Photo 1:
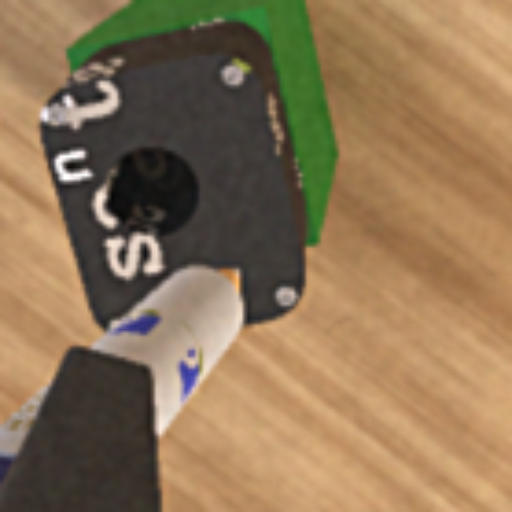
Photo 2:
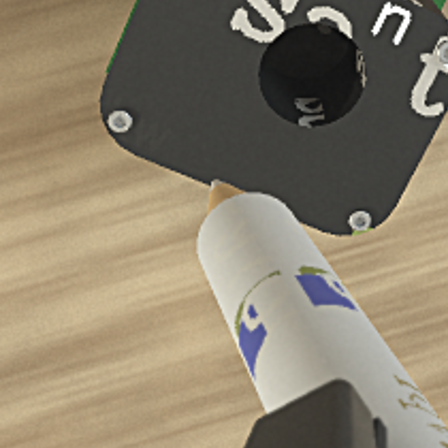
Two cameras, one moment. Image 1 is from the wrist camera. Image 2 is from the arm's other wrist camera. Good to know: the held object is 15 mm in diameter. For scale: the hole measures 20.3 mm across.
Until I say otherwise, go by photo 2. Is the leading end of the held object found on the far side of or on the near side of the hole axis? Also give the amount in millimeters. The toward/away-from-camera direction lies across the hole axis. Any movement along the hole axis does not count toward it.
Far side, 10 mm
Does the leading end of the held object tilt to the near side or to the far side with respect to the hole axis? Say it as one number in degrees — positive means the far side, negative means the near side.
2
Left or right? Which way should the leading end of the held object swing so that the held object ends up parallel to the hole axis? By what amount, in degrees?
Right, 12°
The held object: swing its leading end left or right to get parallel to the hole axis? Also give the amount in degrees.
Right, 12°
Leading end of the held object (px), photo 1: (235, 272)
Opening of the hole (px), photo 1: (152, 192)
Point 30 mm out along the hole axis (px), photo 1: (130, 242)
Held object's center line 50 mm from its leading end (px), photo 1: (159, 353)
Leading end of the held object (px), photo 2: (215, 183)
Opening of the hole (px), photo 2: (312, 75)
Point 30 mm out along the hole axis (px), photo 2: (322, 126)
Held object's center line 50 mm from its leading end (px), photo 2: (289, 312)
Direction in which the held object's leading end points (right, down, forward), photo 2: [-0.31, -0.29, 0.91]
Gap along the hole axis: 27 mm
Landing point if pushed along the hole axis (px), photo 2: (219, 131)
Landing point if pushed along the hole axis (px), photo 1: (243, 224)
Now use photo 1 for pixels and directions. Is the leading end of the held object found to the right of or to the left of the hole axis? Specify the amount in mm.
Right, 21 mm
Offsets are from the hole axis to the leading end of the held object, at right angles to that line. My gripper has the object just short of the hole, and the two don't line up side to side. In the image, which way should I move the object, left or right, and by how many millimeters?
Left, 21 mm
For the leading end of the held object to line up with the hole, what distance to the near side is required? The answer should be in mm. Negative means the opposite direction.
1
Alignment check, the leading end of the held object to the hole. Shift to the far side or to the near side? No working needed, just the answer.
Near side
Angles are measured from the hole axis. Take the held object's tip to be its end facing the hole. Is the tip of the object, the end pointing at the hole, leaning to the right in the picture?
Yes
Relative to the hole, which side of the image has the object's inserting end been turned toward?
Right
